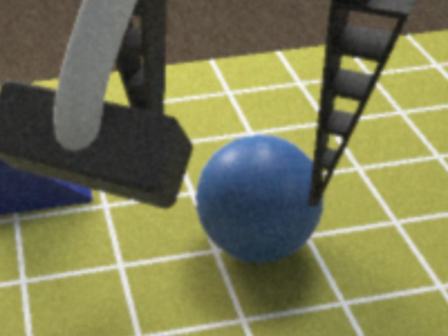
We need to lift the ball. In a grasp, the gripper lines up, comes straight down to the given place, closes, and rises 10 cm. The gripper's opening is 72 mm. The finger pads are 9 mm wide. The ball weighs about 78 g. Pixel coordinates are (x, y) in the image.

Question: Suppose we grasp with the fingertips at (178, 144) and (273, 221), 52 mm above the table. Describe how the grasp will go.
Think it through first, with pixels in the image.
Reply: Way in: clear.
The fingers overlap it by 4 mm from their tips.
They meet a corner or a slope.
That's too steep for friction to hold.
Answer: It slips out as the fingers close.
